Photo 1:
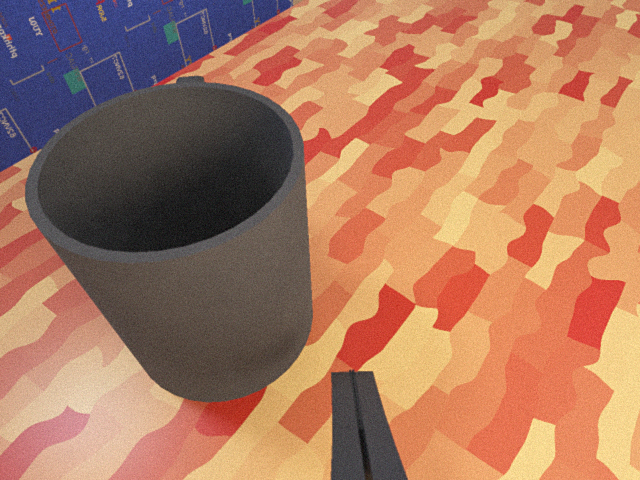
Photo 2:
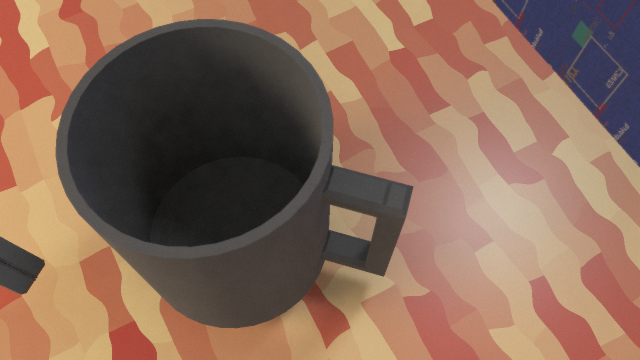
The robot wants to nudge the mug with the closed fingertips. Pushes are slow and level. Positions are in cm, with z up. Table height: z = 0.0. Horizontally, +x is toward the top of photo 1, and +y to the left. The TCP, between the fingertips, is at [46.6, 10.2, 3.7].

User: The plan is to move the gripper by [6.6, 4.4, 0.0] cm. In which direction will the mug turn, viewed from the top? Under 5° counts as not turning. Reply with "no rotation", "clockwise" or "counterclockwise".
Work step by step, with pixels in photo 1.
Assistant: The push goes from [351, 392] to [247, 247].
In photo 1, it goes mostly up.
The center of mass is at [207, 251]. Projected to the push's height, it's at [209, 259].
The push's line passes right of the center of mass.
Pushing up, right of the center of mass, turns it counterclockwise.
Answer: counterclockwise

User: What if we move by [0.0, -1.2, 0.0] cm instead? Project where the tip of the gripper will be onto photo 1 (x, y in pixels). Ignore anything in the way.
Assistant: [385, 392]

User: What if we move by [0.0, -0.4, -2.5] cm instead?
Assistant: [359, 416]
